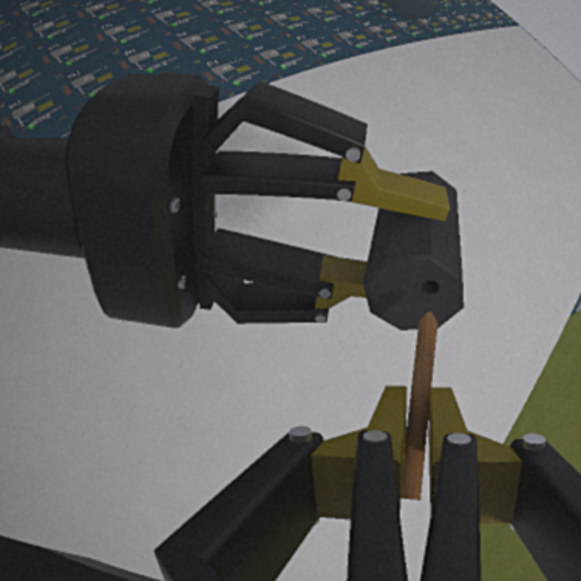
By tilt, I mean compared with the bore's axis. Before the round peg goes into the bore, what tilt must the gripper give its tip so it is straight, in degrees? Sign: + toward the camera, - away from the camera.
-21°
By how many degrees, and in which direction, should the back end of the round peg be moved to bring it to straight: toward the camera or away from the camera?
21°, toward the camera
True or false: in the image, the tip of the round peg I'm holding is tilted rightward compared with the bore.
True
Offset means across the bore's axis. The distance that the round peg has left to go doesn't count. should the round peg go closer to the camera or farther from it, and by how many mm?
farther from the camera, 4.4 mm
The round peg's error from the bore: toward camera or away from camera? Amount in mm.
Toward camera, 4.4 mm.
